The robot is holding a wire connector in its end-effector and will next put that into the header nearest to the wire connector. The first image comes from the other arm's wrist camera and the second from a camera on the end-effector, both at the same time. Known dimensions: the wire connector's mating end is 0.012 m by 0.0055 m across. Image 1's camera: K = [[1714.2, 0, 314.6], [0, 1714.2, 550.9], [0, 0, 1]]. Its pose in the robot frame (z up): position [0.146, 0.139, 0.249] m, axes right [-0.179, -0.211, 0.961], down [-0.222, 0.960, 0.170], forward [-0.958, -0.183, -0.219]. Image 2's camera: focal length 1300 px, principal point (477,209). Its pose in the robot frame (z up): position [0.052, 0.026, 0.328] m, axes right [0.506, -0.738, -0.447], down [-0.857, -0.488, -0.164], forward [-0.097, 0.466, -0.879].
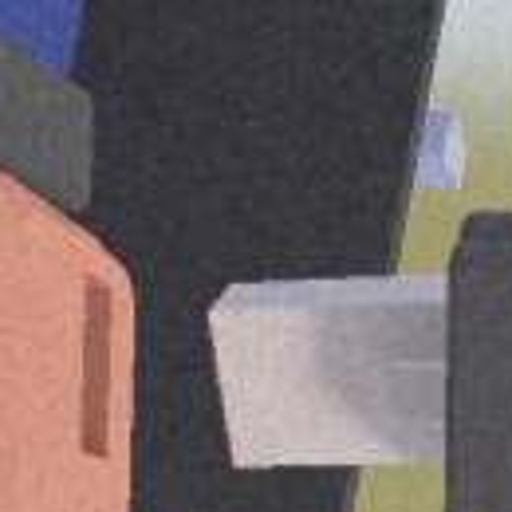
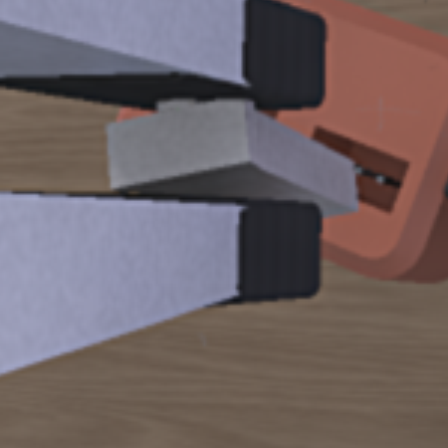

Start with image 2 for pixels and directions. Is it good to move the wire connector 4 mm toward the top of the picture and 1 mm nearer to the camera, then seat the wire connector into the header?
No. Tilt the wire connector's tail end 5 deg toward the bottom of the picture, pivoting on its leading end. Turn it 31 deg clockwise, as seen from its tail end. Then make that move, and slide it straight in.
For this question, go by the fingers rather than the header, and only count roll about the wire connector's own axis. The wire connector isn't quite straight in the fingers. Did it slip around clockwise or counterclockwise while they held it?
It slipped around counterclockwise, 11 degrees.
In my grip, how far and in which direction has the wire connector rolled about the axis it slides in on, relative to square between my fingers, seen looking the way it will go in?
11° counterclockwise
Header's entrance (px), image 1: (96,367)
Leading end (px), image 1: (229,375)
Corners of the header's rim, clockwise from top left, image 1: (85,269), (112,287), (107,460), (79,452)
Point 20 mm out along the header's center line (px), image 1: (373,366)
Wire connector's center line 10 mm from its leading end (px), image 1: (362,371)
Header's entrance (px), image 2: (352,169)
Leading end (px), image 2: (305,196)
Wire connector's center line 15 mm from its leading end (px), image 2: (242,170)
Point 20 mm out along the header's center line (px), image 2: (269,146)
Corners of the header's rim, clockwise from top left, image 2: (315,125), (410,162), (390,214), (296,175)
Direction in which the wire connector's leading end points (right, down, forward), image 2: [0.28, 0.16, 0.95]
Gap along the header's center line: 9 mm
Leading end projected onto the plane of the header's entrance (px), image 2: (339,204)
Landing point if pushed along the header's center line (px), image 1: (114,375)
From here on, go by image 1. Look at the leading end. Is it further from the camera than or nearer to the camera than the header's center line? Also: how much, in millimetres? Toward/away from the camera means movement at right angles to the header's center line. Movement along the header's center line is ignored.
Further, 4 mm
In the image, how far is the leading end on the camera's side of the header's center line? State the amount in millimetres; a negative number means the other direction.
-4
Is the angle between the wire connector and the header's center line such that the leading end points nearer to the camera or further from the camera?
Further
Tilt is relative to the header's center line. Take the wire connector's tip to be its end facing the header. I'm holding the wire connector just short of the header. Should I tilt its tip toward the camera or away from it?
Toward the camera.
